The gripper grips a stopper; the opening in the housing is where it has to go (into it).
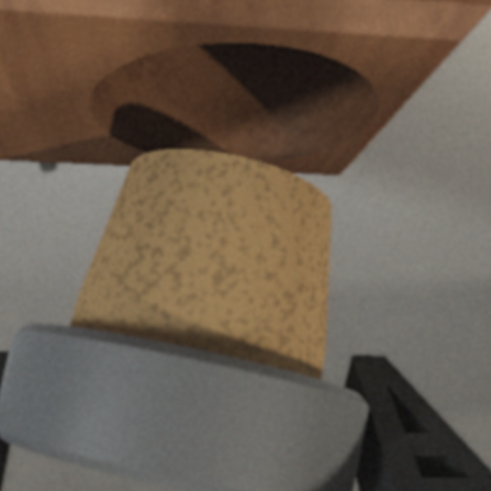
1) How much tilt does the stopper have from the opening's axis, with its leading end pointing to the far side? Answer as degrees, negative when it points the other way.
+1.6

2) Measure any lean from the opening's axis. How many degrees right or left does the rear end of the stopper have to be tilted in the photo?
11.3° right.

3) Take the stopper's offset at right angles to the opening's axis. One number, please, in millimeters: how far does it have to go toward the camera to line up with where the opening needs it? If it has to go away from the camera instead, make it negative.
+10.2 mm

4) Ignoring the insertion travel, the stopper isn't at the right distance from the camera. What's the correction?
Bring it closer to the camera.
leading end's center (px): (230, 193)
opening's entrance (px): (233, 115)
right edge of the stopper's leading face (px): (330, 213)
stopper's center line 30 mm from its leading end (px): (176, 446)
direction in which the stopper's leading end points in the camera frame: [0.21, -0.97, 0.10]
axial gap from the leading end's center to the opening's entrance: 5.0 mm
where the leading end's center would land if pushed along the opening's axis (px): (230, 151)
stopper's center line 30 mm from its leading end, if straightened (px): (228, 452)
